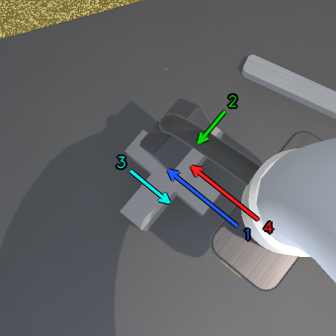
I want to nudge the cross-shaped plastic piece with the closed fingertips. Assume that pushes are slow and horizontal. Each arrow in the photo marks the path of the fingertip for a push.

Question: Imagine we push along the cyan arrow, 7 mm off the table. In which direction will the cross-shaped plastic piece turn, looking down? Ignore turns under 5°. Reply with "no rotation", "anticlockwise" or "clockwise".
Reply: anticlockwise
